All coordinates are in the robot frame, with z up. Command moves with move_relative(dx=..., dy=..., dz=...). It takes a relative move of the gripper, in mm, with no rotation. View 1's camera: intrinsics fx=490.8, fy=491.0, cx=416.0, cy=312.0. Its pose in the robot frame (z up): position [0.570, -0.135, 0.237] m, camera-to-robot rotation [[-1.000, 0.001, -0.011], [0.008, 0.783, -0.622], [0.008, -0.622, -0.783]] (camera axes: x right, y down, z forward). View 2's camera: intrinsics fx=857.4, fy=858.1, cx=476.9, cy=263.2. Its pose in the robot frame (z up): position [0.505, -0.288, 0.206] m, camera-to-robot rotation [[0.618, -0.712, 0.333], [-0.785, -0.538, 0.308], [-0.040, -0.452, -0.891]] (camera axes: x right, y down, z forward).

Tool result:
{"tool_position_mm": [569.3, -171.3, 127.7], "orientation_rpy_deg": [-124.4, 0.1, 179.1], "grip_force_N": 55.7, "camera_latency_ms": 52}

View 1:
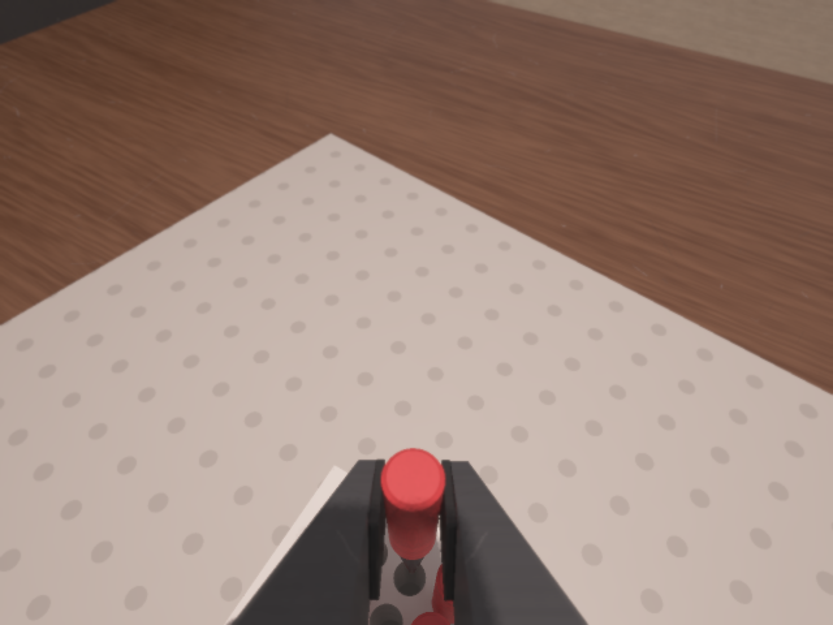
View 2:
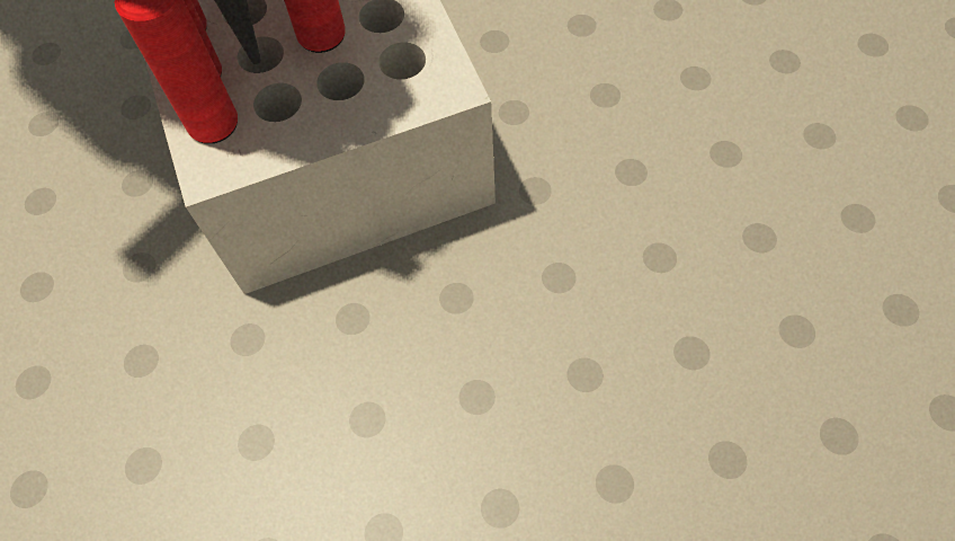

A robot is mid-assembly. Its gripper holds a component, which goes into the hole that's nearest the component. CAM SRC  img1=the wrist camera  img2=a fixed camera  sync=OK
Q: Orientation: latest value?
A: [-124.4, 0.1, 179.1]
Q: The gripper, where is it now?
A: [569.3, -171.3, 127.7]
